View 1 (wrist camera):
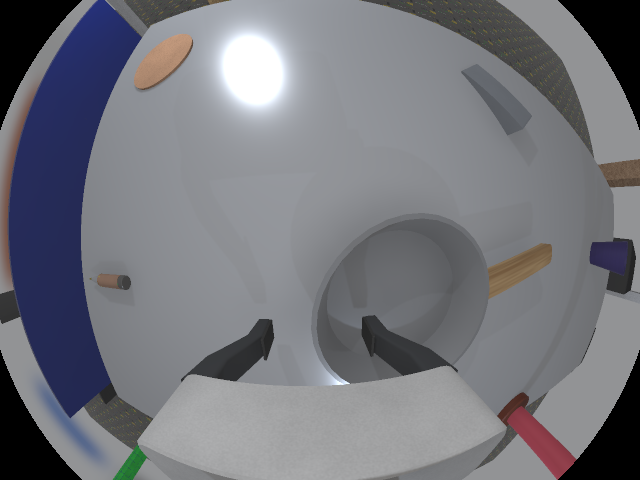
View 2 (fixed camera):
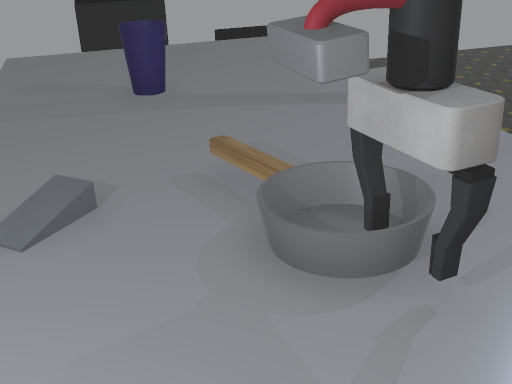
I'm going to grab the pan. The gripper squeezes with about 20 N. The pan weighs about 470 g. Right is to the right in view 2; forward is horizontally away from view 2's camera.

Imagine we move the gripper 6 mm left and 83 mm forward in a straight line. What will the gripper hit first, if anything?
The pan
